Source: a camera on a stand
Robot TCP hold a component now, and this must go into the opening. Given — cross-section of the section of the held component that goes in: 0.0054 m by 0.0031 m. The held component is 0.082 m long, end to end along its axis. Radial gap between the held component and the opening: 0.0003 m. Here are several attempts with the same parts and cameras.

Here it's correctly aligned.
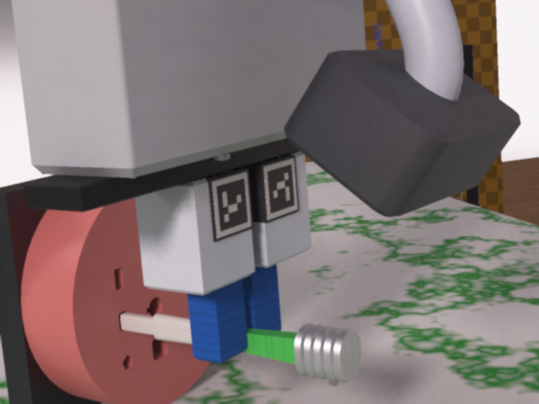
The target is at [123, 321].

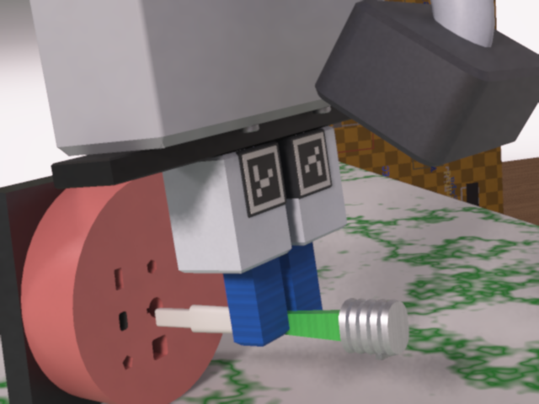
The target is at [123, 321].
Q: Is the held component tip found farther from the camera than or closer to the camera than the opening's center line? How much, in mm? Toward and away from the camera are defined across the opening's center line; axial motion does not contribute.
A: 1.2 mm closer
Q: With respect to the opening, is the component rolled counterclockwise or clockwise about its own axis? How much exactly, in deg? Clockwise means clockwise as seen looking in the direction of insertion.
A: 5° clockwise
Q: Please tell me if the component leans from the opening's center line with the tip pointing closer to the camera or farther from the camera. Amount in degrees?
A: 2° farther
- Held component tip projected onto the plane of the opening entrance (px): [122, 311]

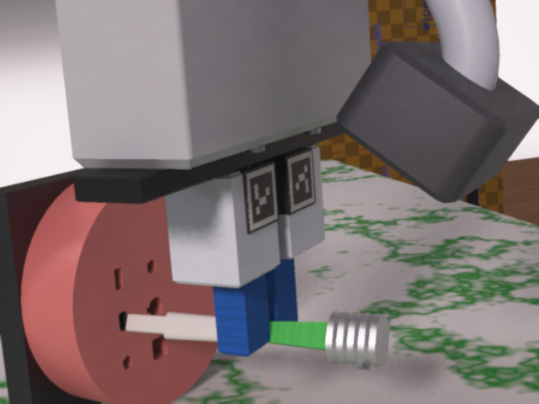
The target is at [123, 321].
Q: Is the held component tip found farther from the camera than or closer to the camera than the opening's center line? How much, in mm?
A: 2.8 mm closer
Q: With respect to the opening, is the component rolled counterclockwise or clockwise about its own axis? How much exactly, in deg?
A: 27° clockwise
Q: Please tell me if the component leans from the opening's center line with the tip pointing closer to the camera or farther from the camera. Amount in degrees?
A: 8° closer
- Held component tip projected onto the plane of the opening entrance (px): [117, 320]

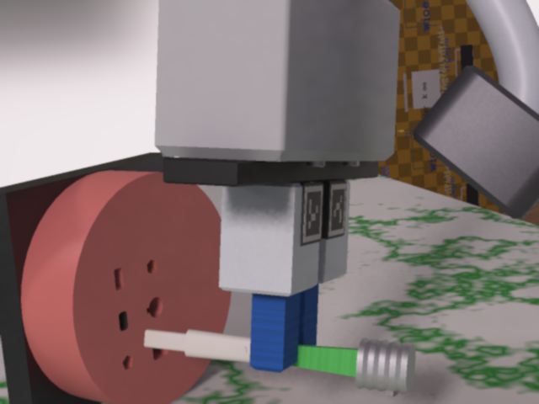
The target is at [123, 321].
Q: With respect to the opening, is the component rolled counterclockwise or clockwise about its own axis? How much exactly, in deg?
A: 15° clockwise
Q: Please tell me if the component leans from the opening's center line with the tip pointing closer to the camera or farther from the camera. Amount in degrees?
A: 14° closer
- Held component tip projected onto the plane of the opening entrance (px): [121, 333]

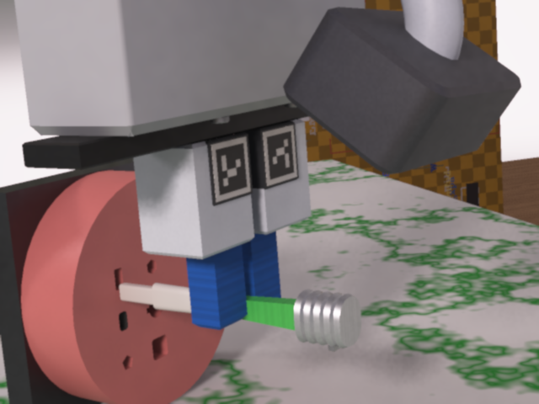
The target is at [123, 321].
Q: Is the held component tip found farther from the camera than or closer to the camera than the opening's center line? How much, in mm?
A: 2.8 mm closer
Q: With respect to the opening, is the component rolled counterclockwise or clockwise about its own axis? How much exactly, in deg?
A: 0°
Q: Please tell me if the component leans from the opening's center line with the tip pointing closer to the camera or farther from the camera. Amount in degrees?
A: 0°
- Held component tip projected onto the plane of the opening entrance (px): [121, 291]

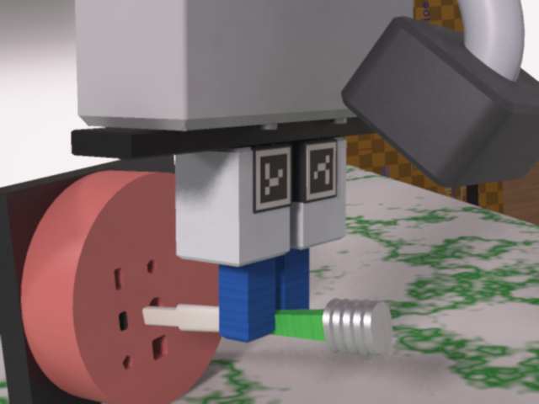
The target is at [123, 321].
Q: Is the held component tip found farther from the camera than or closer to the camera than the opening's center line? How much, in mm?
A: 1.3 mm closer
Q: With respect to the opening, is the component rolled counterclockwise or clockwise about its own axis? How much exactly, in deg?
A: 2° counterclockwise
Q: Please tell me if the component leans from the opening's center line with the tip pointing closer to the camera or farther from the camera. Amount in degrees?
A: 1° farther
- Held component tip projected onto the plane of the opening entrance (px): [122, 311]

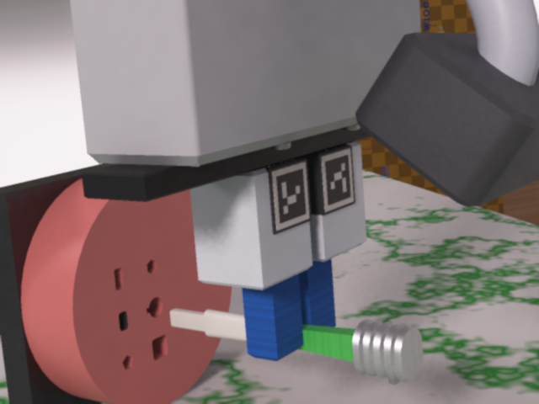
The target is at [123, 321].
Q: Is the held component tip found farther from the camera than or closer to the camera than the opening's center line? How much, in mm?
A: 1.6 mm farther
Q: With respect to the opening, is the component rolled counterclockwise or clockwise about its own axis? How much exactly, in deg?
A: 0°
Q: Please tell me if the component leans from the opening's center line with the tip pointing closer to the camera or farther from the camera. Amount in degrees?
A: 2° farther
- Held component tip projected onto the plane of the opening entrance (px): [128, 310]

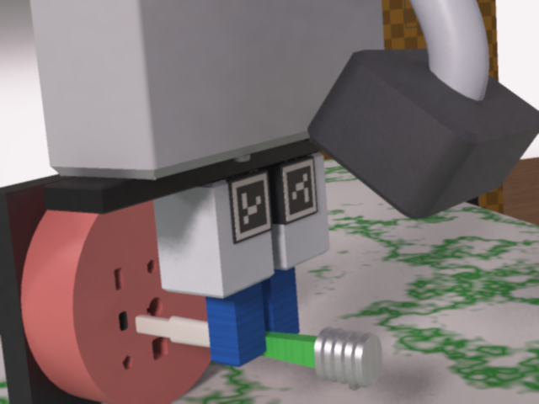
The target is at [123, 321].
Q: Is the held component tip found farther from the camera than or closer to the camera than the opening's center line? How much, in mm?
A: 0.0 mm
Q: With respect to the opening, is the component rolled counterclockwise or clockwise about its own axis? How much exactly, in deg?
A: 0°
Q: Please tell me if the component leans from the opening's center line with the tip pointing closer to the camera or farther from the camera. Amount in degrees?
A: 0°
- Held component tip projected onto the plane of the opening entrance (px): [123, 321]
